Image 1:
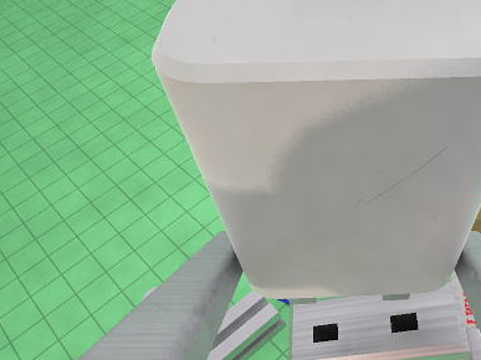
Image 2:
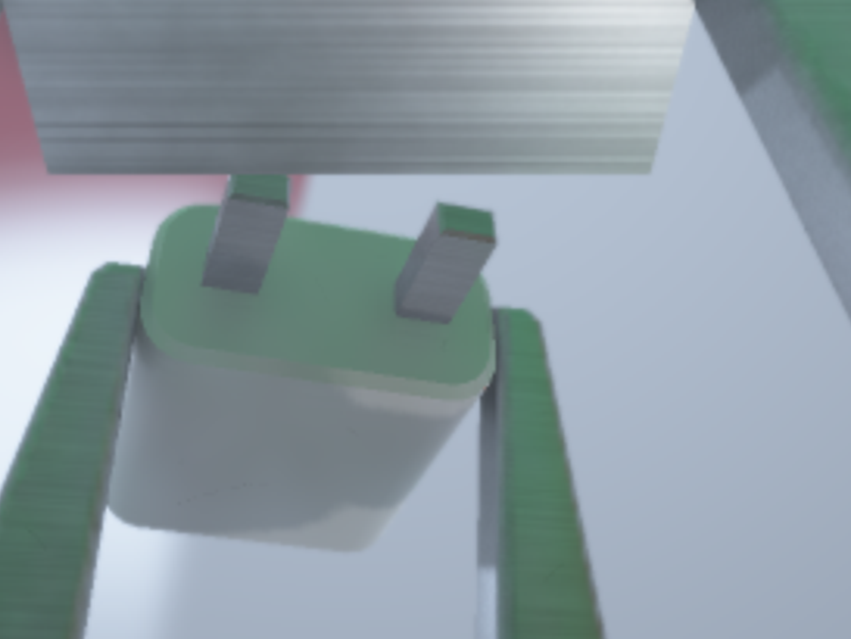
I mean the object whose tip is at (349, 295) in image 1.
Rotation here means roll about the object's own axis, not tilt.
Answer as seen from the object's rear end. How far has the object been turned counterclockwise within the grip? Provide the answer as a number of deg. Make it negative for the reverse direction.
3

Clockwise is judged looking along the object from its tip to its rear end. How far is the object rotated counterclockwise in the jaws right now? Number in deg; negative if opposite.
-3

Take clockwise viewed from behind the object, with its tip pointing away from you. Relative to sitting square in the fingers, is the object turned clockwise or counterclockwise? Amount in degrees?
3° counterclockwise

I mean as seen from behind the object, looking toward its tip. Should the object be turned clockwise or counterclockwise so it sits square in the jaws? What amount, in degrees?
3° clockwise

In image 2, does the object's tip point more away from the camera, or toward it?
Toward
